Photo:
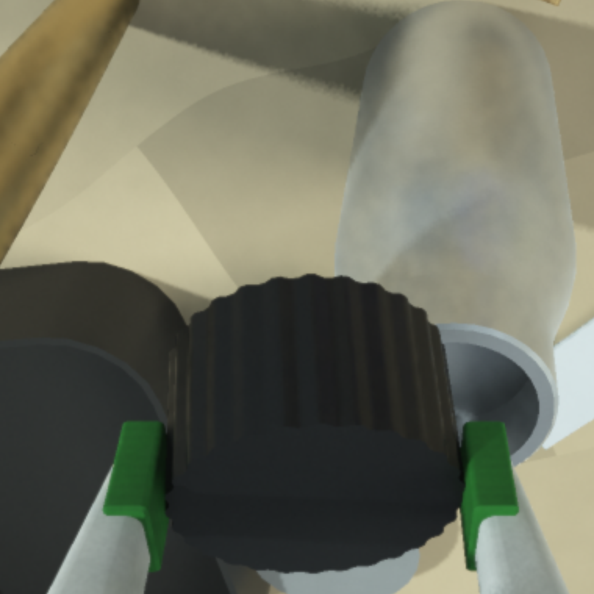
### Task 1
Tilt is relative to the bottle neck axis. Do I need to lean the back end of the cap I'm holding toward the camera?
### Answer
Yes.
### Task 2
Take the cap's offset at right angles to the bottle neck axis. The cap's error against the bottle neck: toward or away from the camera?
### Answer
Toward
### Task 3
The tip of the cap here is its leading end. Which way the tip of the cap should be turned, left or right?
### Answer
It should be turned to the right.
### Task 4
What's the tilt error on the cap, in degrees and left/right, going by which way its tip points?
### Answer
9° left
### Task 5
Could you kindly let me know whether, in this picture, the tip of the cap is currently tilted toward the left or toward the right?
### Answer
The tip is tilted toward the left.
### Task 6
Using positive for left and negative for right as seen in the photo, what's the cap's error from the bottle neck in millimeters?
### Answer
+23.7 mm
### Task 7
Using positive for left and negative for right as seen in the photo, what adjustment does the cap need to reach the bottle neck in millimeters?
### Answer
-23.7 mm
